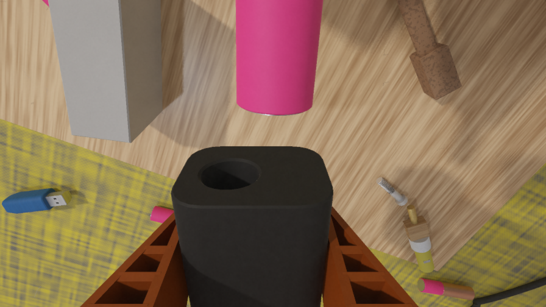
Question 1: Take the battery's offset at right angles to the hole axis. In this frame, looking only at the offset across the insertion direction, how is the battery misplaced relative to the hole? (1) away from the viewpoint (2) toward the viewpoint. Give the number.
2
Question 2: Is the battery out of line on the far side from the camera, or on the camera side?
On the camera side, 11 mm.
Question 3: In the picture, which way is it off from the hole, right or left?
right
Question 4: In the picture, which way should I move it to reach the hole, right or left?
left
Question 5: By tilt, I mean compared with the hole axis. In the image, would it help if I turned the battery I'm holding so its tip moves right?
Yes
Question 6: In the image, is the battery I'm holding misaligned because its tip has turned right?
No
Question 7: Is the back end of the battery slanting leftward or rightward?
It slants rightward.
